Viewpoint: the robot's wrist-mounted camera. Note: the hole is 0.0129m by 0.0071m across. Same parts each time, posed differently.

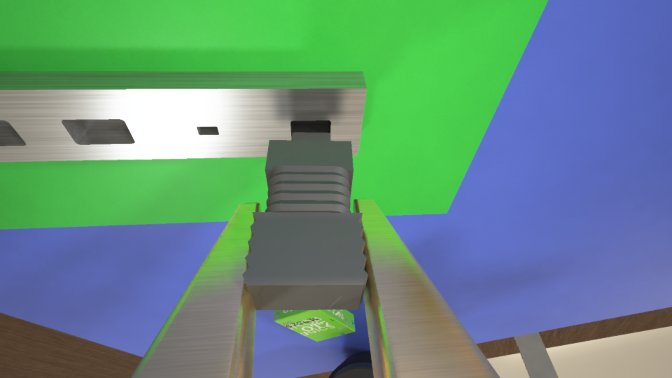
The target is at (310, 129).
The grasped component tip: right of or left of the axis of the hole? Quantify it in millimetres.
0 mm

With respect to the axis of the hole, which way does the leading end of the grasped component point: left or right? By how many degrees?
right, 3 degrees

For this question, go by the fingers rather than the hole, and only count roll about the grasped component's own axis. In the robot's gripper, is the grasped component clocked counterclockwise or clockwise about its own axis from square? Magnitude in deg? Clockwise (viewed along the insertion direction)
0 degrees

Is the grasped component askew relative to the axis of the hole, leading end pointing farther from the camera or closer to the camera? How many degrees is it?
0 degrees

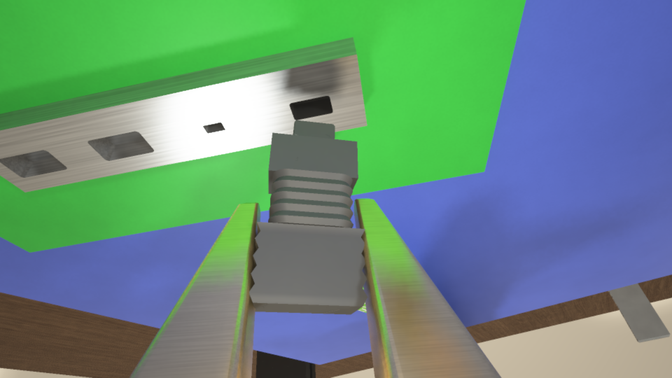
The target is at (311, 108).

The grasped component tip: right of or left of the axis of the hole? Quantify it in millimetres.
0 mm

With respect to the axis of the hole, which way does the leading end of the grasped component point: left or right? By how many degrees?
right, 5 degrees

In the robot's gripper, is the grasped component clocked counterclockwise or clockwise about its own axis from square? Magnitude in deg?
clockwise, 6 degrees

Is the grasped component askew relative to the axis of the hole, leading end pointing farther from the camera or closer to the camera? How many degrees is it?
closer, 11 degrees

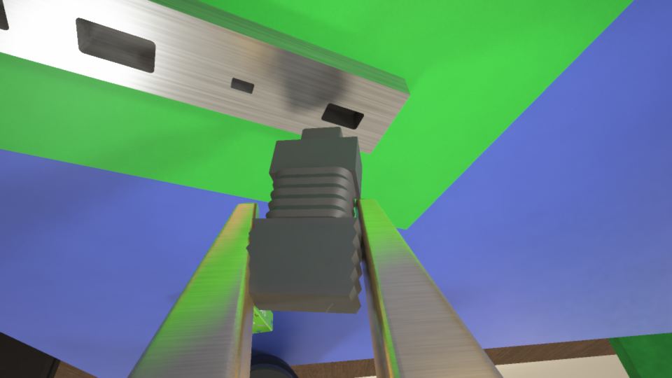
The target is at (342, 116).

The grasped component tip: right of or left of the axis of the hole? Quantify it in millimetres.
left, 7 mm

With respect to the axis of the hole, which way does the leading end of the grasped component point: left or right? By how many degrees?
right, 10 degrees

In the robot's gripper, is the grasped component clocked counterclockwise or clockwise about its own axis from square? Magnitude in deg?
counterclockwise, 12 degrees

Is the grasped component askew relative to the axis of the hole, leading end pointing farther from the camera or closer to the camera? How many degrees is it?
closer, 5 degrees

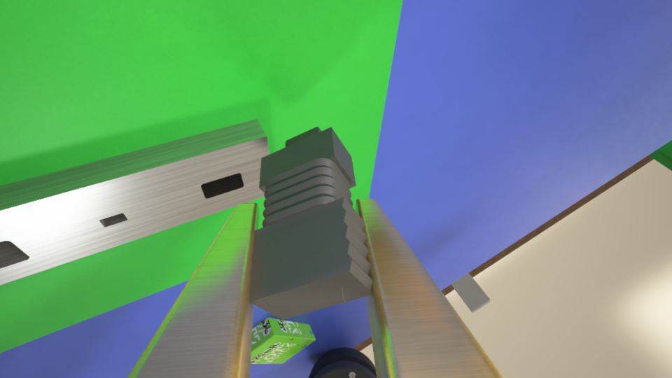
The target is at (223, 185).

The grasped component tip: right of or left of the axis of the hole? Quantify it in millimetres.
right, 30 mm

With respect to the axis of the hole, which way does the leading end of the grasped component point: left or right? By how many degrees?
right, 21 degrees

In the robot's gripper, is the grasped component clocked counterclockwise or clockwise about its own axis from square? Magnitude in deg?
counterclockwise, 29 degrees

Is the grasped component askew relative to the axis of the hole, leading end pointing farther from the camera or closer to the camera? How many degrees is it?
farther, 5 degrees

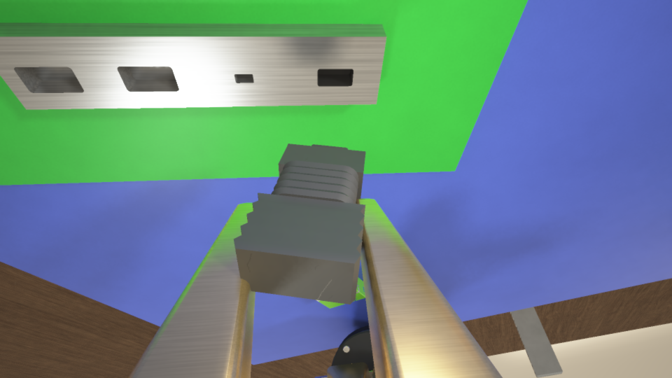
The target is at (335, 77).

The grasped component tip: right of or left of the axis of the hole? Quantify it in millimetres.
left, 5 mm

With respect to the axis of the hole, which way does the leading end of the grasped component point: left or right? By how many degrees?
right, 10 degrees

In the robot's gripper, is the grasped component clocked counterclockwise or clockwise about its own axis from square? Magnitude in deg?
clockwise, 1 degree

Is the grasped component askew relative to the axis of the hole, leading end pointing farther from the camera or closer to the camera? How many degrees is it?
farther, 15 degrees

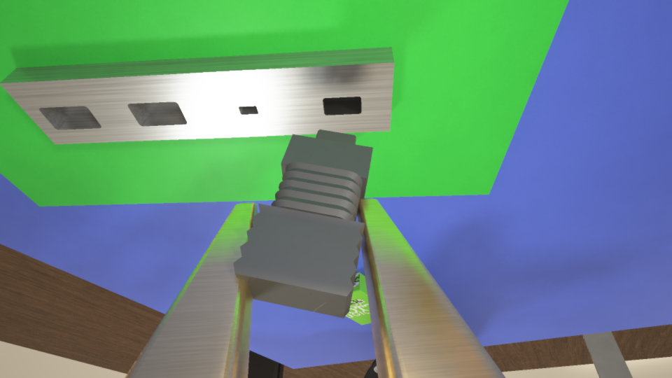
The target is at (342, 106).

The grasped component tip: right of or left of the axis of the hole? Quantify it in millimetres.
left, 1 mm

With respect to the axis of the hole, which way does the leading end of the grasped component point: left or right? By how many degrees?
right, 10 degrees

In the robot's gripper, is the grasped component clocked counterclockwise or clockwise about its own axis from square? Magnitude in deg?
0 degrees

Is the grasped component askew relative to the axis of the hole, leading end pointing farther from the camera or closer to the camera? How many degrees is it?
closer, 1 degree

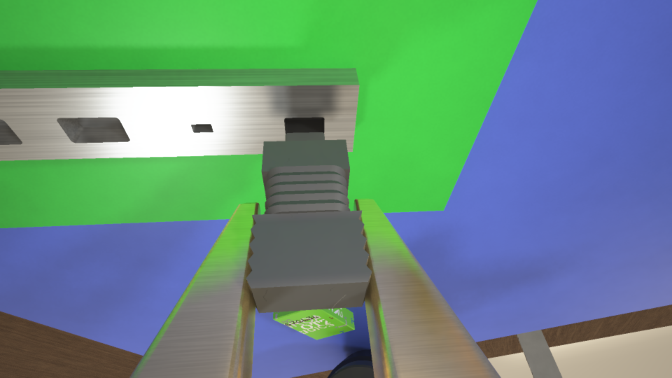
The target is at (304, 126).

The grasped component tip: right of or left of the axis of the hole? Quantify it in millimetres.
0 mm

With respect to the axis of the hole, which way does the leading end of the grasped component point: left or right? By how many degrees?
0 degrees

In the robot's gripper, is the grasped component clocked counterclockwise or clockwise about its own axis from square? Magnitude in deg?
0 degrees

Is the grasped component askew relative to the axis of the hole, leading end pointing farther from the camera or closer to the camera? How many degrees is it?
0 degrees

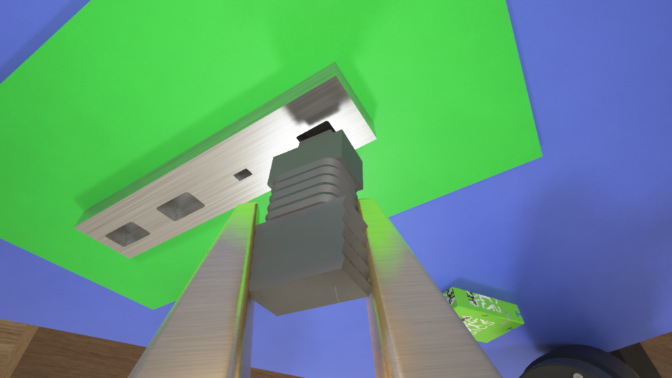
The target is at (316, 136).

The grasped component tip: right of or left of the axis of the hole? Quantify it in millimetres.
right, 1 mm

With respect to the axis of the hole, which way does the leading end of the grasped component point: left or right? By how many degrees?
right, 3 degrees

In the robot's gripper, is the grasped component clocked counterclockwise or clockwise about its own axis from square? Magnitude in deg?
counterclockwise, 30 degrees

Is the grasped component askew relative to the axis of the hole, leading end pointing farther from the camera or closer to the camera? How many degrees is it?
closer, 2 degrees
